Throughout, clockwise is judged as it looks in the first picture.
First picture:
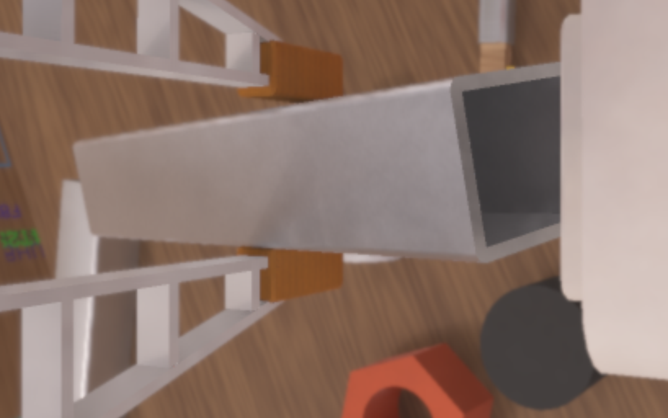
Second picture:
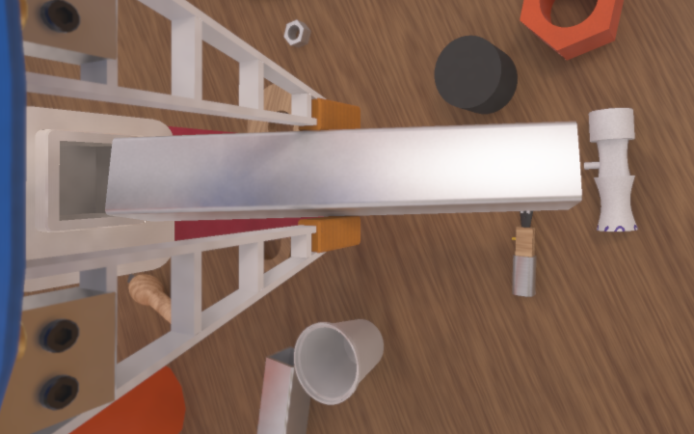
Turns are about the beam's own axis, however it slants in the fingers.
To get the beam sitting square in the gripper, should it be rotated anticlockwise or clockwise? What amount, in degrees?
10 deg clockwise
